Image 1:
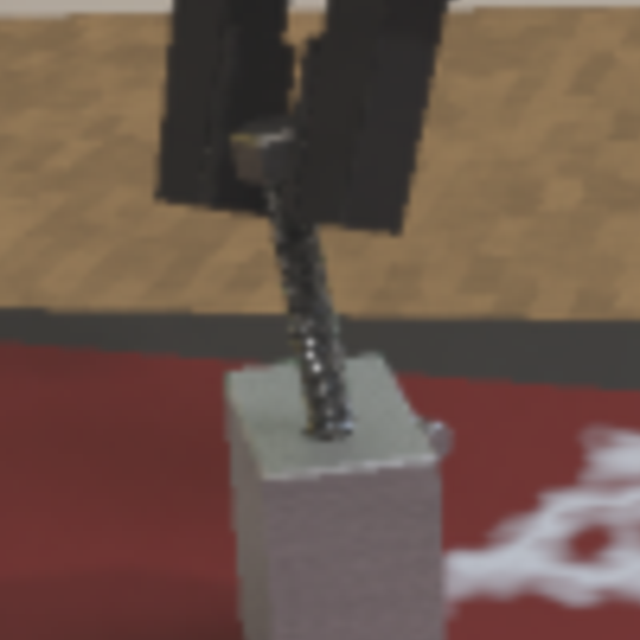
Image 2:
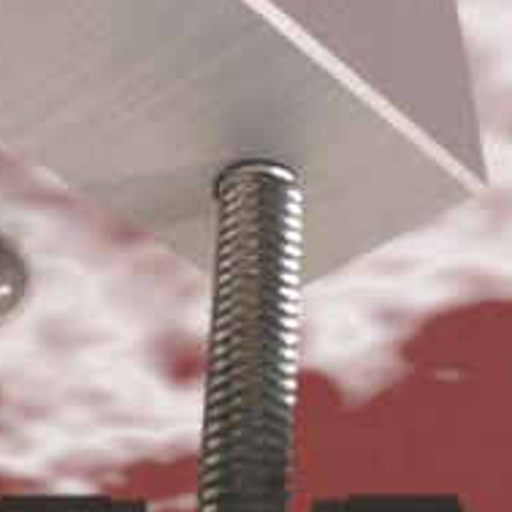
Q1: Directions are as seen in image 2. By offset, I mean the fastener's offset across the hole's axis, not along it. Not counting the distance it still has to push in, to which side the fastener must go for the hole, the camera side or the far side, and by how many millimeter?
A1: To the far side, 0.6 mm.
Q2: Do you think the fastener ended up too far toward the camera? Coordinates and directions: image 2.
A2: Yes
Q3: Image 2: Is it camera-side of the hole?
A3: Yes.
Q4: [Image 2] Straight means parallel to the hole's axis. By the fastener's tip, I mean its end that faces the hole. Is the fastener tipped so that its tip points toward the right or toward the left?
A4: Its tip points toward the right.
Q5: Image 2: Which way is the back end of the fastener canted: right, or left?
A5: It's canted left.
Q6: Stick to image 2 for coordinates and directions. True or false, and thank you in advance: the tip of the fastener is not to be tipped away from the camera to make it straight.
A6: False
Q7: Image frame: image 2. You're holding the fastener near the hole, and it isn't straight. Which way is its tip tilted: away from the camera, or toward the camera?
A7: toward
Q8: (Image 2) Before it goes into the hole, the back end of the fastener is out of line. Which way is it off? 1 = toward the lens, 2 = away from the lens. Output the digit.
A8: 2
